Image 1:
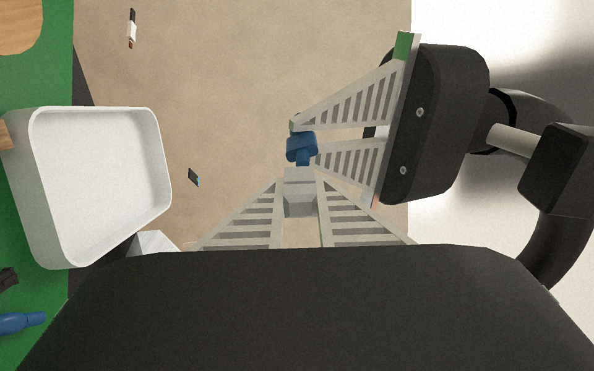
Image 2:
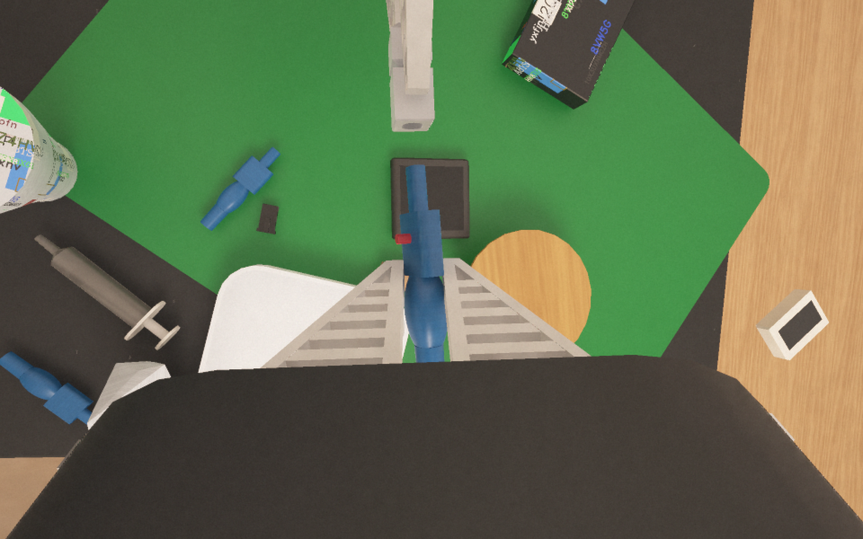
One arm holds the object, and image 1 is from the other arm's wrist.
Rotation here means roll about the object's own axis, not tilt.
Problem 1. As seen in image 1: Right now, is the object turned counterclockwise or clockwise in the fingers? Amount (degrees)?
23° counterclockwise
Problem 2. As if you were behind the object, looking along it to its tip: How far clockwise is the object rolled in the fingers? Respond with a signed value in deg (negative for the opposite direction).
23
